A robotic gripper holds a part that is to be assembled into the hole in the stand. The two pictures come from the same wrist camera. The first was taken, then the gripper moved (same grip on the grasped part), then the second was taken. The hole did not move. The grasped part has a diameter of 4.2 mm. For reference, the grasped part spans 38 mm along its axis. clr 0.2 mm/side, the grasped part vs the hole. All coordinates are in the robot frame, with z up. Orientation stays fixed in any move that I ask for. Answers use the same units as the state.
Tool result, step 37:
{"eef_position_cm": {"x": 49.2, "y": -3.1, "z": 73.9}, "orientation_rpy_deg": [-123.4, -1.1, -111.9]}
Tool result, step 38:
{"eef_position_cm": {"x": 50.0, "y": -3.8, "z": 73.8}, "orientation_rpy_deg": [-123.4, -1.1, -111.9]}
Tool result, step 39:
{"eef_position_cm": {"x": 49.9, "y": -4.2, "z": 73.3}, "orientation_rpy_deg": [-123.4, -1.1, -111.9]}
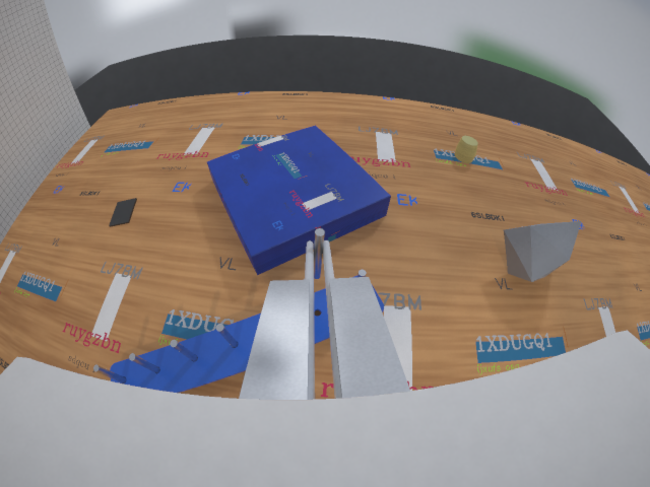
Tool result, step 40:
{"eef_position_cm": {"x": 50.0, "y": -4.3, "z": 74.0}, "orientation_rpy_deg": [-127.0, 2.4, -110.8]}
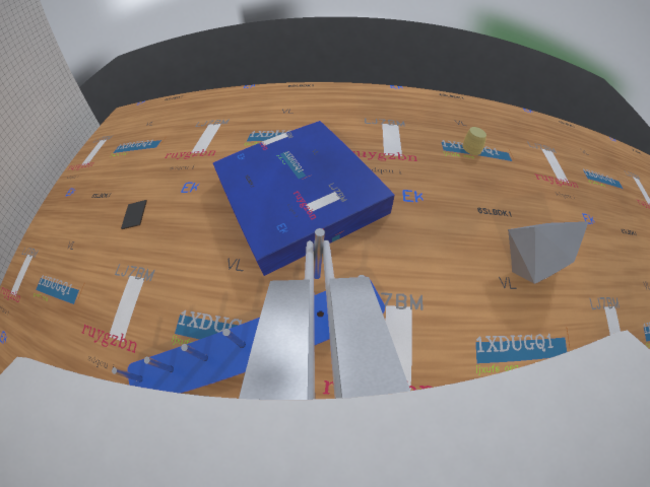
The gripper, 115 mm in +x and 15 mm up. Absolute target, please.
{"x": 61.5, "y": -4.3, "z": 75.5}
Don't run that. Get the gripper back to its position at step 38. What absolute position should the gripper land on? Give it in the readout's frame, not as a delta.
{"x": 50.0, "y": -3.8, "z": 73.8}
